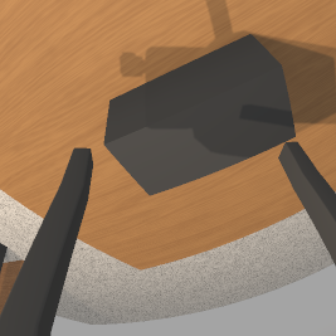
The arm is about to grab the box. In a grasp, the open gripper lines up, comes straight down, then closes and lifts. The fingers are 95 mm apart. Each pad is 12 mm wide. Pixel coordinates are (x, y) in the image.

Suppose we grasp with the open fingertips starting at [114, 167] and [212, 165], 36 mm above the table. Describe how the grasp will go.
It slips out as the fingers close.
